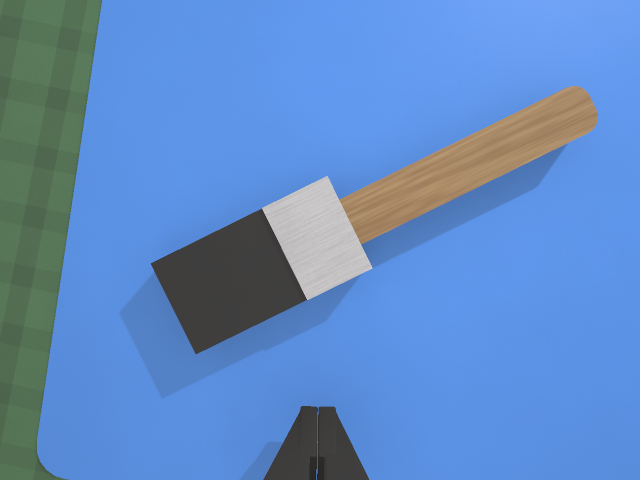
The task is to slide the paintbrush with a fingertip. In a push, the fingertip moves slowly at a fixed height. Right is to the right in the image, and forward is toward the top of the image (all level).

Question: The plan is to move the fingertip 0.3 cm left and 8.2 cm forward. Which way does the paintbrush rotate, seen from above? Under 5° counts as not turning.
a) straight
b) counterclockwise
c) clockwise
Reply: c
